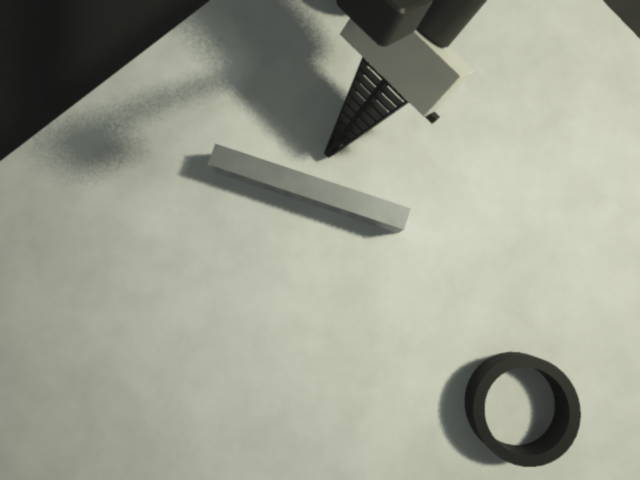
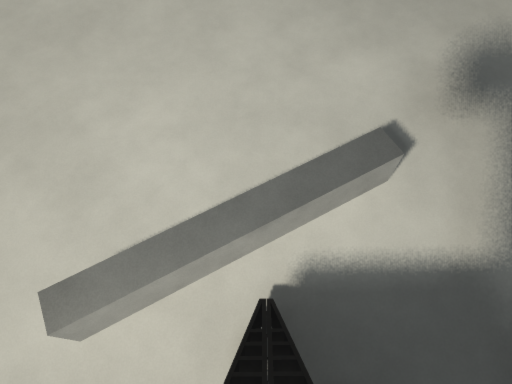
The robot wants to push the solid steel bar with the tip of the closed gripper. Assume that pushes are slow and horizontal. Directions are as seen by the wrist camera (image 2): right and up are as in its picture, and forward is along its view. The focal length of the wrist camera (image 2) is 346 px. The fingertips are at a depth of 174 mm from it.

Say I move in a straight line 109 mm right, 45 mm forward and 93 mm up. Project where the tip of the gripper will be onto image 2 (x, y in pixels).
(435, 139)

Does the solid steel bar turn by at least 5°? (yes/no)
no

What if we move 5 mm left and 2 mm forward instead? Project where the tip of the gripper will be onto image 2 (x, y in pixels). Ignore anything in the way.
(257, 308)
